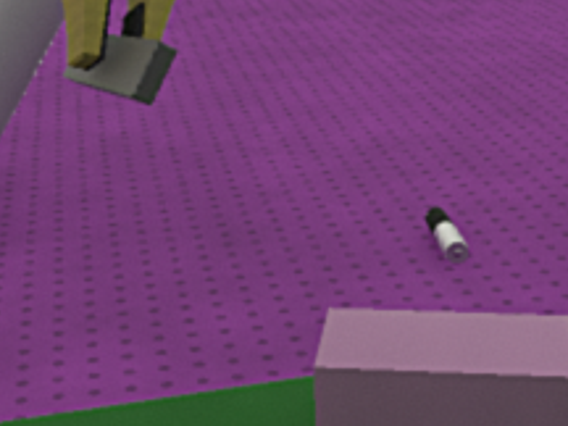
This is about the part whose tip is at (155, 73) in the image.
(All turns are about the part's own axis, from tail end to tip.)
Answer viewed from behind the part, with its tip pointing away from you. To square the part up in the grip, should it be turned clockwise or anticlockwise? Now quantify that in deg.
16° clockwise
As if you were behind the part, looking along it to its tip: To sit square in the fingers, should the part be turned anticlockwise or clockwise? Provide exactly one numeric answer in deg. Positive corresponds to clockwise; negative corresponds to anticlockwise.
+16
